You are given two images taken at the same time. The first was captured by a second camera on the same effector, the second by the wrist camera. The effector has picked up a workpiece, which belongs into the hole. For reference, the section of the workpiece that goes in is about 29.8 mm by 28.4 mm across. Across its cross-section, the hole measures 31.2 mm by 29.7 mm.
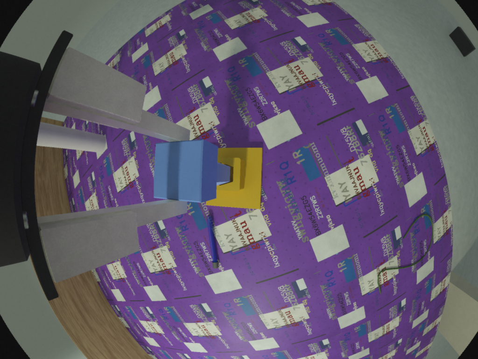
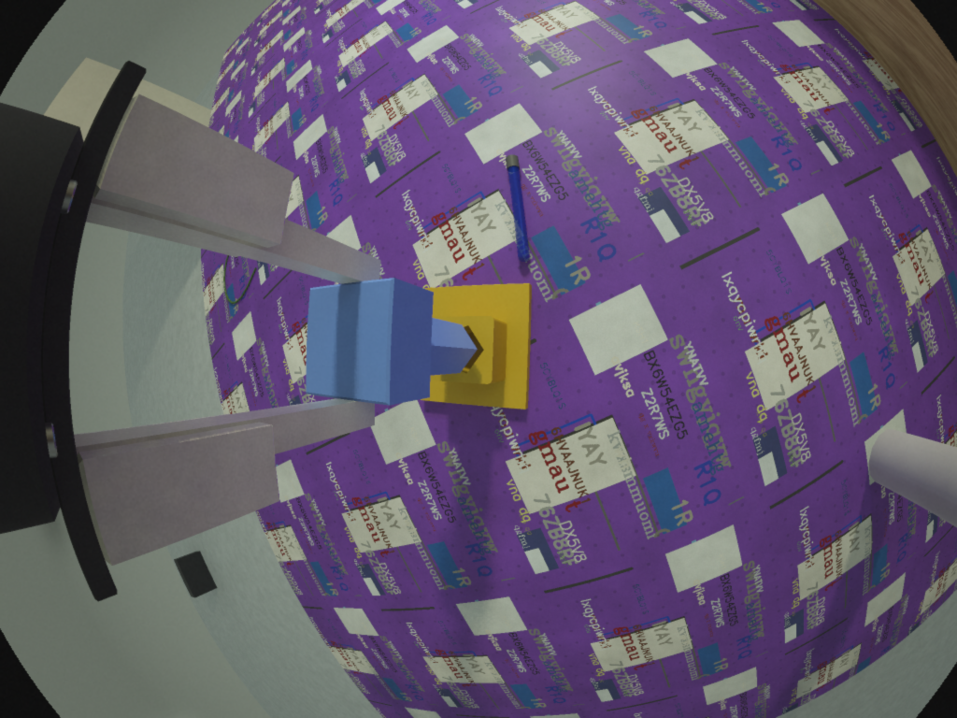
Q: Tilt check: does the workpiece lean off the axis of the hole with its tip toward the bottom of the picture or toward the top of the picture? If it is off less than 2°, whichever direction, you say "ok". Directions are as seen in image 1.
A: ok

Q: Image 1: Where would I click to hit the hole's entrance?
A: (223, 174)

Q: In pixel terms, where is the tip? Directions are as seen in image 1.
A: (220, 173)

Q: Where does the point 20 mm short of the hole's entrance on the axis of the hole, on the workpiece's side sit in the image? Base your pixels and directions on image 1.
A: (218, 173)

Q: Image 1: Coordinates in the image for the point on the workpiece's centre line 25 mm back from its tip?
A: (213, 173)

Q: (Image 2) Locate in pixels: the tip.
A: (454, 348)

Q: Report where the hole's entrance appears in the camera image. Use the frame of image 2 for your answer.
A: (460, 349)

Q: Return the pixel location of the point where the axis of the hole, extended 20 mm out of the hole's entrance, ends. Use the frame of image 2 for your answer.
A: (446, 348)

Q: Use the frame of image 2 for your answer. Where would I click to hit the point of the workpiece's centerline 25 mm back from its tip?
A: (435, 347)

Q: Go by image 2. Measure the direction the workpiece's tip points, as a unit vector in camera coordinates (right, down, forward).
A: [0.33, 0.00, 0.94]

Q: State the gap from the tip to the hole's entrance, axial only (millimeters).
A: 9.9

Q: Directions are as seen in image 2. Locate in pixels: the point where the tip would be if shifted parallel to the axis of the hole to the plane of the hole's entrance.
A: (461, 349)

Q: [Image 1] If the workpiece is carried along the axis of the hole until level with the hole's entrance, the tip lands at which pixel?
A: (223, 174)
